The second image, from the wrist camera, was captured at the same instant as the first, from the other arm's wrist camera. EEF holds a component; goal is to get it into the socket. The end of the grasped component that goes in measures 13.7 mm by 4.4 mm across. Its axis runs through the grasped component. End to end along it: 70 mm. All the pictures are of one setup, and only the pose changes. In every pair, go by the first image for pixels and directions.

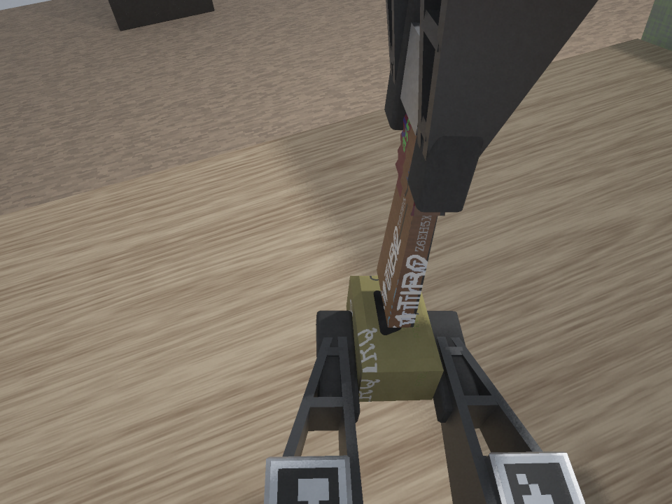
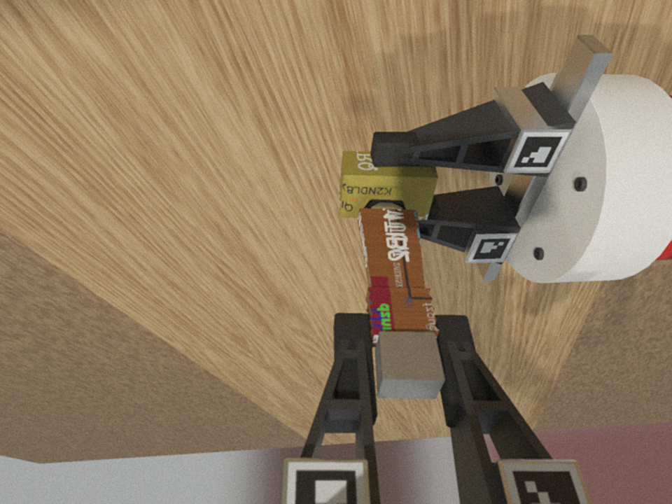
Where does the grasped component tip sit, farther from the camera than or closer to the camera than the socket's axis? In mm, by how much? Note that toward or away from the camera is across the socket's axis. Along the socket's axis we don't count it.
farther, 0.3 mm
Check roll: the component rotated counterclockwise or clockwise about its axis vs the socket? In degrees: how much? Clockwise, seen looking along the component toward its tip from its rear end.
0°
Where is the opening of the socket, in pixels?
[387, 311]

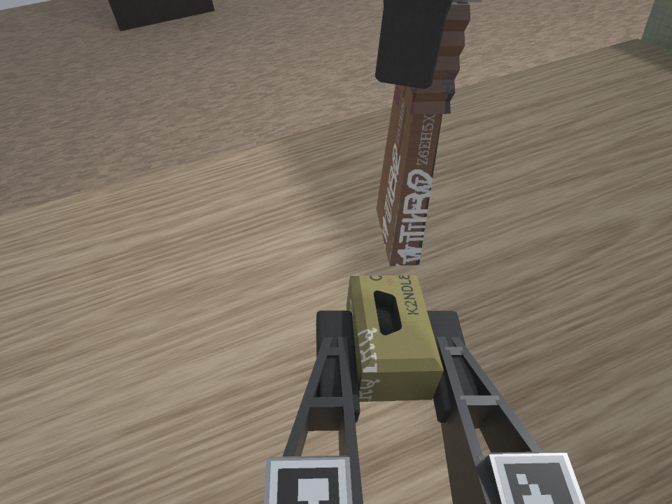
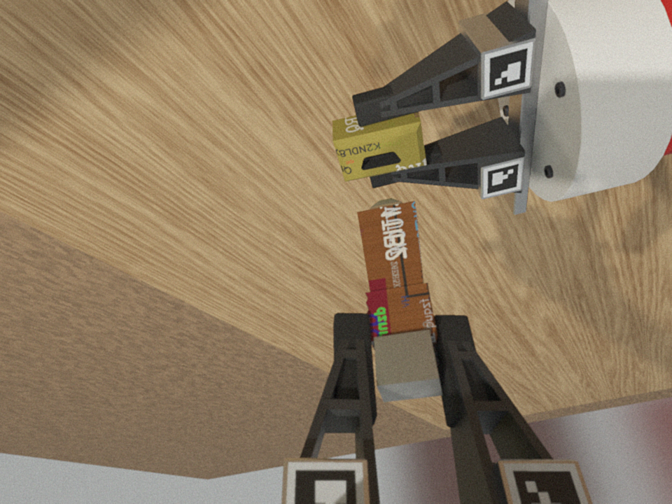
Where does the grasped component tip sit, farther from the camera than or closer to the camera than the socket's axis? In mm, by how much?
closer, 0.4 mm
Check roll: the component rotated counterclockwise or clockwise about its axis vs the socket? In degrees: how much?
0°
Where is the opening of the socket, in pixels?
[387, 311]

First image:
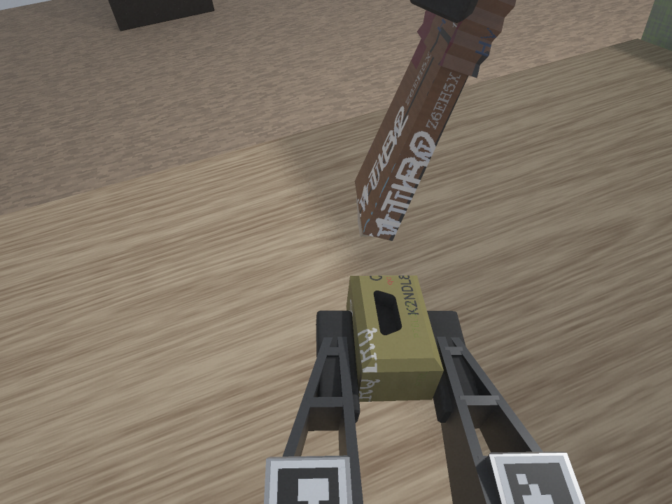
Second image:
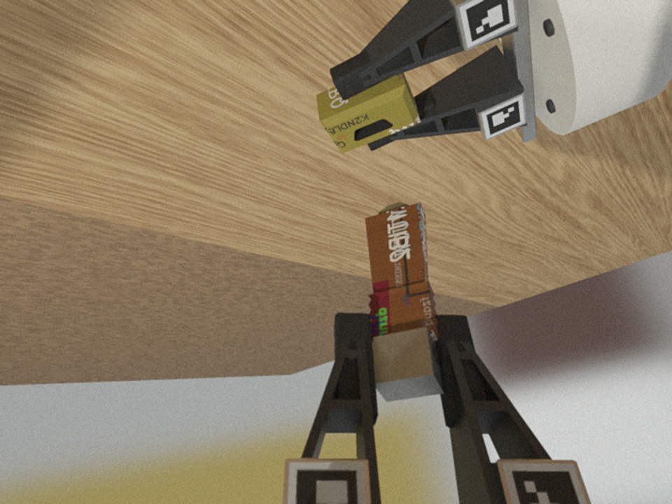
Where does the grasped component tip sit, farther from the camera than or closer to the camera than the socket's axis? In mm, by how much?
closer, 2.6 mm
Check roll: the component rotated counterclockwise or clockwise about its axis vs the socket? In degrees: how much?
clockwise, 2°
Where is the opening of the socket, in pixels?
[387, 311]

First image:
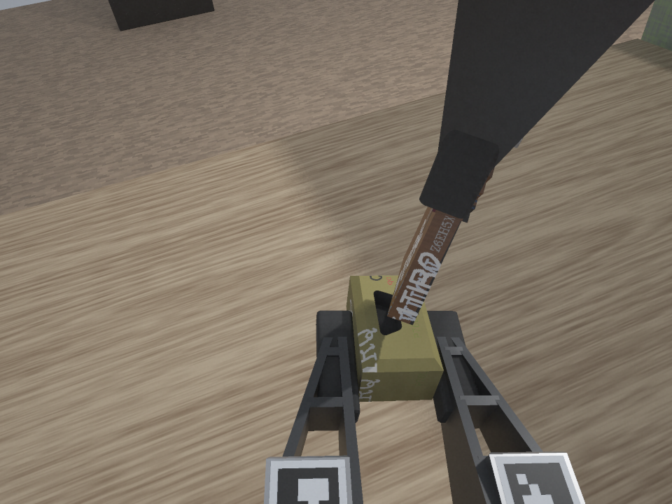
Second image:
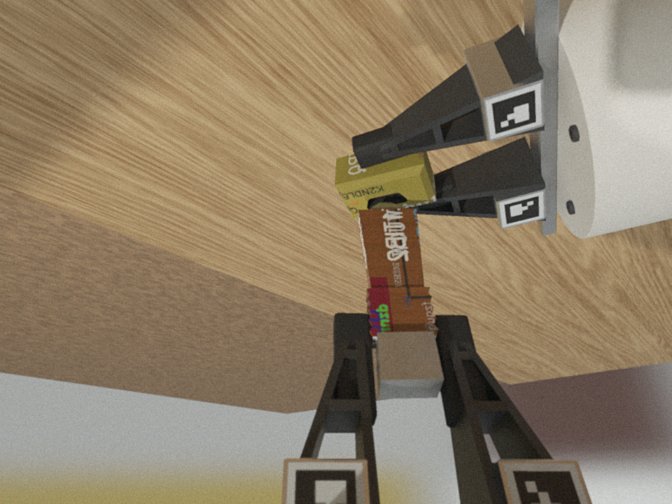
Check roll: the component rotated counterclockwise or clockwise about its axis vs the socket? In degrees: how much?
clockwise, 21°
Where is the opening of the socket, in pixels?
[387, 311]
